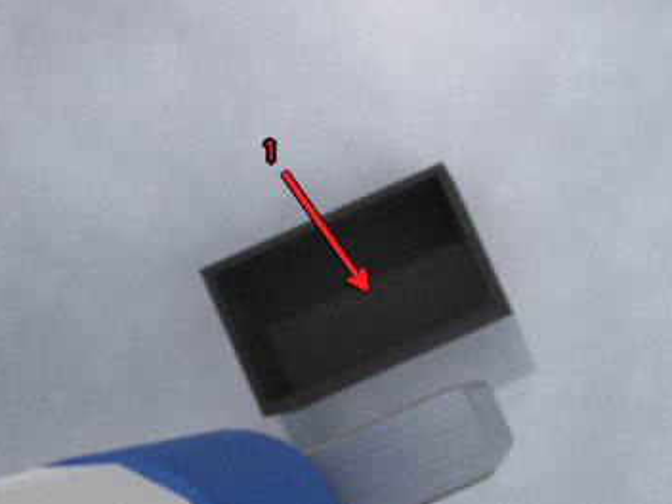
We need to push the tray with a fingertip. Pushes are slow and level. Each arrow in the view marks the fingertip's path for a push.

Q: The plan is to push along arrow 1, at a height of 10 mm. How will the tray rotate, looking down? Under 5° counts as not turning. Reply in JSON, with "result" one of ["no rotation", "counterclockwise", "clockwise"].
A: {"result": "no rotation"}

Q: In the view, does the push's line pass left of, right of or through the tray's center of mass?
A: Through it

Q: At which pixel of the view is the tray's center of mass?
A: (367, 293)

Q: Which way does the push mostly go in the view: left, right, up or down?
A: down

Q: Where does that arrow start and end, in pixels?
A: From (285, 173) to (365, 287)
